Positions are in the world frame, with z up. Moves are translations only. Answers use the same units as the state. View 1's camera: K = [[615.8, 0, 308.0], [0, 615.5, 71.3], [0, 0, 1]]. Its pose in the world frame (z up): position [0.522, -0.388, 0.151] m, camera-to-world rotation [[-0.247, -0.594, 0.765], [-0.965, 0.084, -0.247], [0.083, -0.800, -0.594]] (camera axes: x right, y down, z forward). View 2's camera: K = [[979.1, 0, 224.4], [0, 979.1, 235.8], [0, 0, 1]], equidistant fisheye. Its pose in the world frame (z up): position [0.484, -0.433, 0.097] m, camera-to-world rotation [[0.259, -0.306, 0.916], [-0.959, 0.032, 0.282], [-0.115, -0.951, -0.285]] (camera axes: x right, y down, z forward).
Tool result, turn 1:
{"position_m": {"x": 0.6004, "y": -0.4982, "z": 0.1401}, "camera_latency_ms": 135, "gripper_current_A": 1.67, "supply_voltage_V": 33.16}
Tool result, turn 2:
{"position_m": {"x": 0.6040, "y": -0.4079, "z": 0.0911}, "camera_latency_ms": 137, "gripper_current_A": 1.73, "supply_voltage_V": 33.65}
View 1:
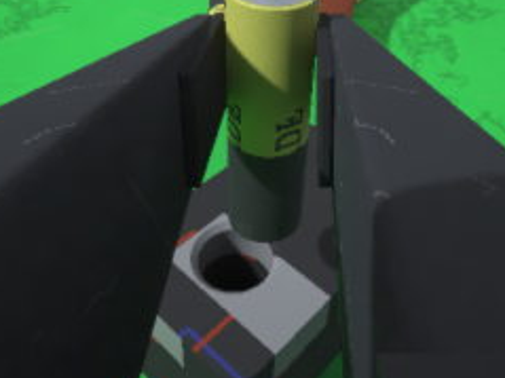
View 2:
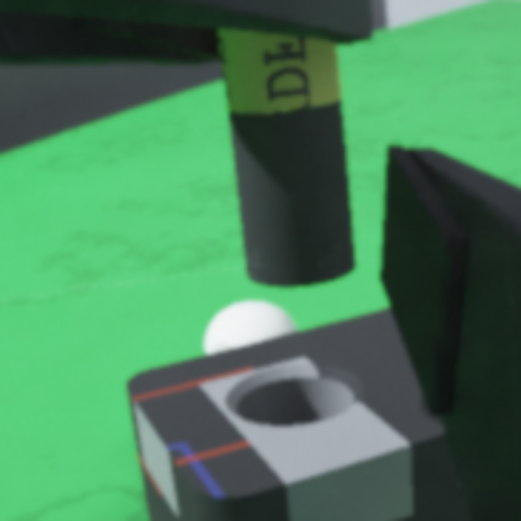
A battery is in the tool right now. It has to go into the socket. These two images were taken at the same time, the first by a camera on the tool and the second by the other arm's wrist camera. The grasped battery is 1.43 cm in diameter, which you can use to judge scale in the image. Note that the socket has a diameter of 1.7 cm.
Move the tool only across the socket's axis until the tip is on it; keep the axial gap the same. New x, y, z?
{"x": 0.6112, "y": -0.4035, "z": 0.0911}
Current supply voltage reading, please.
33.65 V
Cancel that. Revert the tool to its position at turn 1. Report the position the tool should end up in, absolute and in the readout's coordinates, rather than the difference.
{"x": 0.6004, "y": -0.4982, "z": 0.1401}
